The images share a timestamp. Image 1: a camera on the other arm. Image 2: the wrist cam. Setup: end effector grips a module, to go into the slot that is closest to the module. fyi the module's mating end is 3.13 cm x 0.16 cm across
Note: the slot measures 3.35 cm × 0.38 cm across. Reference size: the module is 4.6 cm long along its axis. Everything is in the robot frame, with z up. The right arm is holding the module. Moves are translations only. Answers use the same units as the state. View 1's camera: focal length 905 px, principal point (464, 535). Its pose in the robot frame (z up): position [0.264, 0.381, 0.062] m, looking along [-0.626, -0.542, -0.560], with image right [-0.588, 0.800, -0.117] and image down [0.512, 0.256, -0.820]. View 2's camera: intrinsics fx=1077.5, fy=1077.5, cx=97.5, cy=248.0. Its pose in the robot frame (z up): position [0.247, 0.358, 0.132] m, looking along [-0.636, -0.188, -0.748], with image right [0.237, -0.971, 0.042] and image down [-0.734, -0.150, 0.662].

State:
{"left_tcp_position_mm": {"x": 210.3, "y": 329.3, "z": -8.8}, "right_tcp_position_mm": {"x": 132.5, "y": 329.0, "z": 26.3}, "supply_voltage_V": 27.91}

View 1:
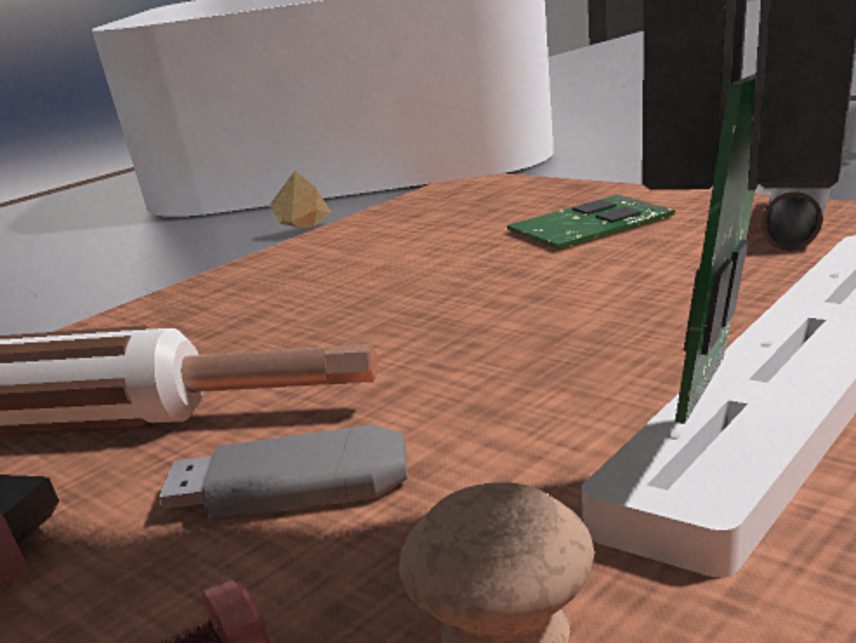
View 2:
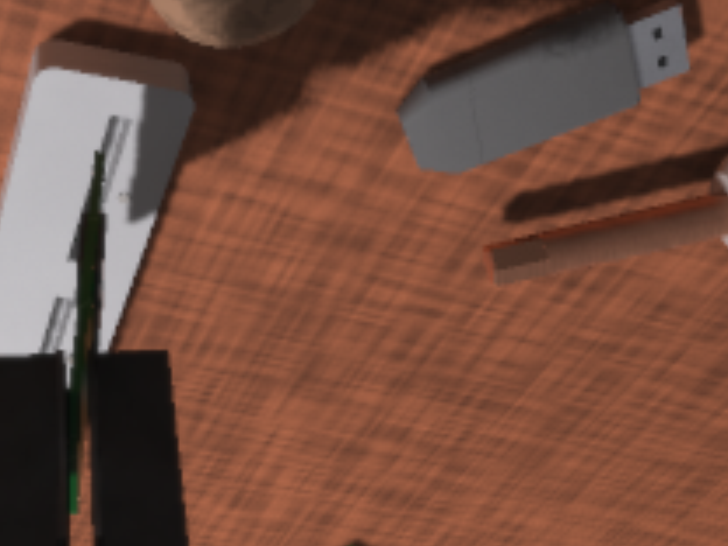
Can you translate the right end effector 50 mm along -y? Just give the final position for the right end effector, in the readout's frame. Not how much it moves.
{"x": 132.5, "y": 279.0, "z": 26.3}

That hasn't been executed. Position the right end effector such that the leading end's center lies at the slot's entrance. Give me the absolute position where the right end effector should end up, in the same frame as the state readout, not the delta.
{"x": 128.7, "y": 327.5, "z": 14.1}
